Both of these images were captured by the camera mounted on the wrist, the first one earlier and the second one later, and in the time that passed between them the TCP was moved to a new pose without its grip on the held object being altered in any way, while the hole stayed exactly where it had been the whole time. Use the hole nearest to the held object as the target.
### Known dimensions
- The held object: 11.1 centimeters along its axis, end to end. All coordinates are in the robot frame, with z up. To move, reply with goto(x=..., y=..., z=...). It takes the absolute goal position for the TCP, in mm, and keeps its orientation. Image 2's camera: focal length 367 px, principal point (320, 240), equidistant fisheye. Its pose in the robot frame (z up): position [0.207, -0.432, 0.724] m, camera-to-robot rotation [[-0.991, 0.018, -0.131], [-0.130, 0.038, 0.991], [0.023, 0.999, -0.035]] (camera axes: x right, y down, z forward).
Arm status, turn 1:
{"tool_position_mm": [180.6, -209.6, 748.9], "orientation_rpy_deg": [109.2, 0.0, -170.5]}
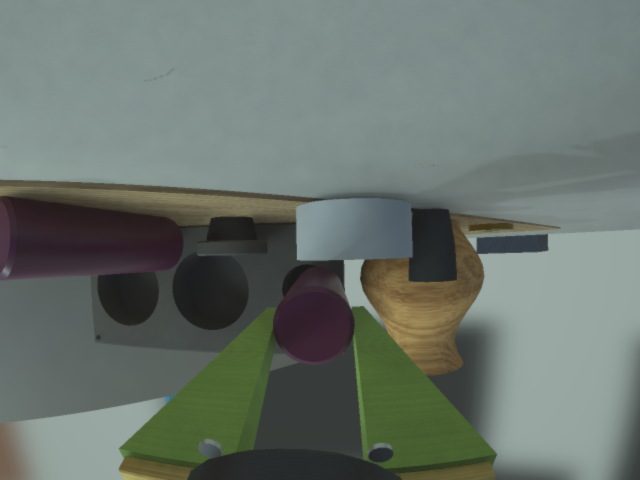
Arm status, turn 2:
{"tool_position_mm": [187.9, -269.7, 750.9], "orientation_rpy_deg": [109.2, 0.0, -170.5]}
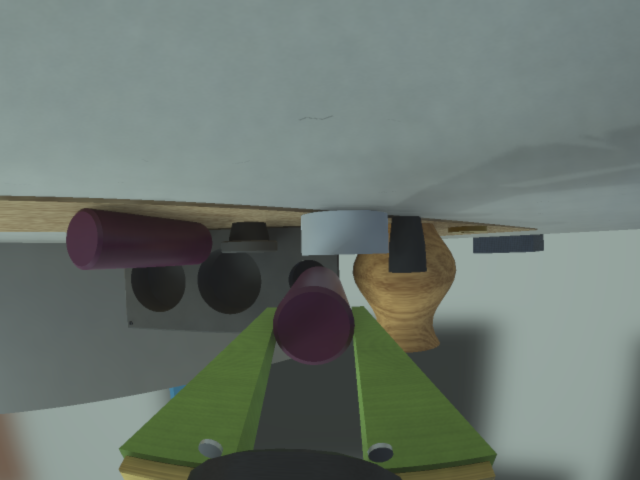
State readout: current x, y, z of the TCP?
[187.9, -269.7, 750.9]
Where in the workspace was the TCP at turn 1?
[180.6, -209.6, 748.9]
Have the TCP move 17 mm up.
goto(x=187.9, y=-269.7, z=767.9)
